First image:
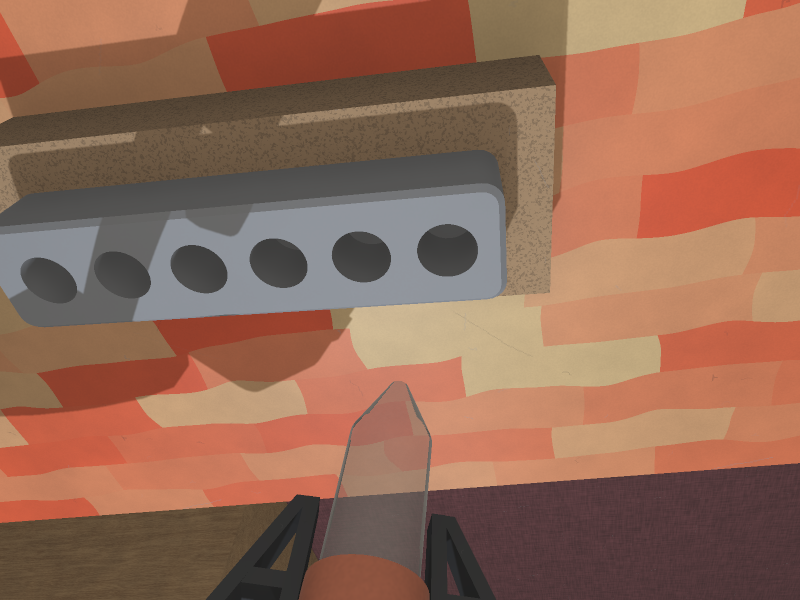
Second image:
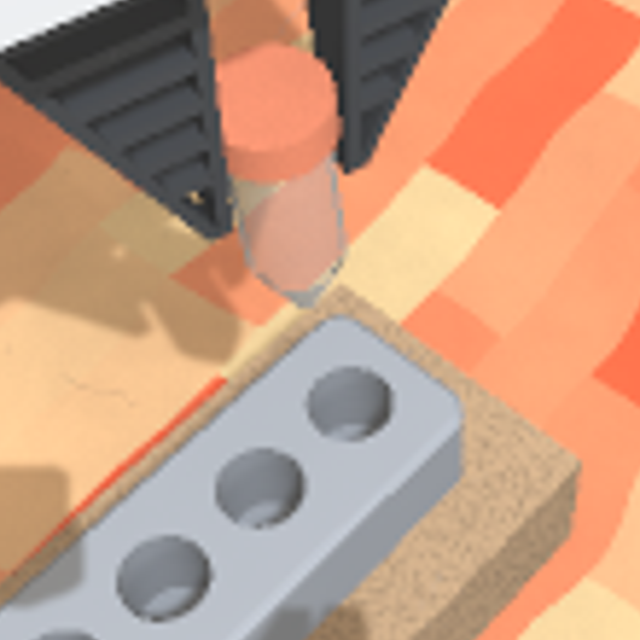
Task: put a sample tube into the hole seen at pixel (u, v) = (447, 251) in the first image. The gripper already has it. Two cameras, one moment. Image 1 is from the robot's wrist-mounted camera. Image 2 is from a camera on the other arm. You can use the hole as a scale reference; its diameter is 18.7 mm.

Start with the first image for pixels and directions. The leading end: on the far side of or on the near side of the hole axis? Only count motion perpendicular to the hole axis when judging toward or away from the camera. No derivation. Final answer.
far side
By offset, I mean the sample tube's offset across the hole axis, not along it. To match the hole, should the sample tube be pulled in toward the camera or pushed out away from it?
Pulled in
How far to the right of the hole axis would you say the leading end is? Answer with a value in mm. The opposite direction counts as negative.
-11
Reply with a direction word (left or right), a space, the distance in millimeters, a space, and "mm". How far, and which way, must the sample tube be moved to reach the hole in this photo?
right 11 mm
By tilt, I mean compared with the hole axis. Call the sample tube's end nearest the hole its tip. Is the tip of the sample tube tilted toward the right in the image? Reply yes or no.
yes
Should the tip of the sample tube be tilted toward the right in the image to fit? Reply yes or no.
no
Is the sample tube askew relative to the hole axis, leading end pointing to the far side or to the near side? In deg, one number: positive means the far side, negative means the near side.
0
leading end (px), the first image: (399, 387)
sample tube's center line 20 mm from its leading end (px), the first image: (388, 455)
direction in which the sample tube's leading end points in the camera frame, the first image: [0.11, -0.58, 0.81]
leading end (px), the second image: (306, 299)
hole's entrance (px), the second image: (350, 403)
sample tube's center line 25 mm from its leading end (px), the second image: (289, 216)
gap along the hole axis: 55 mm
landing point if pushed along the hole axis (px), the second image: (324, 448)
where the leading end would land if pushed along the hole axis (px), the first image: (411, 263)
